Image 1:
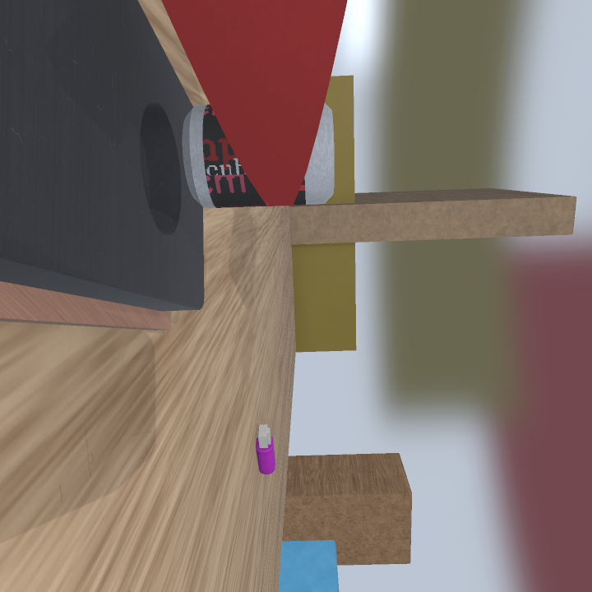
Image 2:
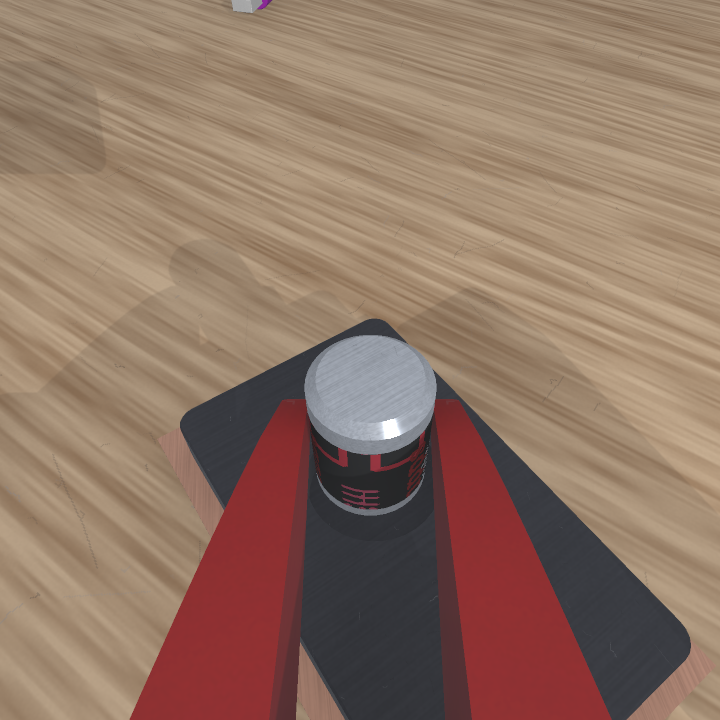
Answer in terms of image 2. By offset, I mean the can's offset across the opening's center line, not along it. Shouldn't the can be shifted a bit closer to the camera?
No
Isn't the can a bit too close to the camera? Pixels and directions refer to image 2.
Yes
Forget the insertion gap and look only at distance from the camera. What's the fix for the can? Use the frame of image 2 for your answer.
Move it away from the camera.
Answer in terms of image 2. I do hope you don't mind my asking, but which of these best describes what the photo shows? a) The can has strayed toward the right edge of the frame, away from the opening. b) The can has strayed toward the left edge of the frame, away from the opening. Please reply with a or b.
b
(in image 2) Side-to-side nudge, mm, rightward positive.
1 mm
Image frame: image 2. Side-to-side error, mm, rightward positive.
-1 mm
